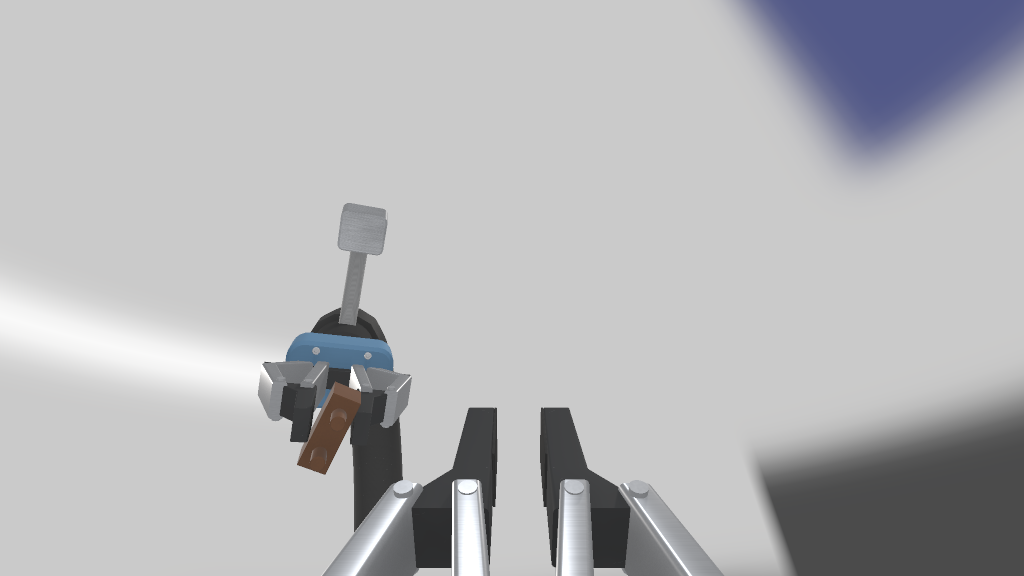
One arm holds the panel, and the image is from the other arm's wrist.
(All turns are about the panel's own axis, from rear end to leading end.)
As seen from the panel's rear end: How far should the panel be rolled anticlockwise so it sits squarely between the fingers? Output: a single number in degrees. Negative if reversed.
-18
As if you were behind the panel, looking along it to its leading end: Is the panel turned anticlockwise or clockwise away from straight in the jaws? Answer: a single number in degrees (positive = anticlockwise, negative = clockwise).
18
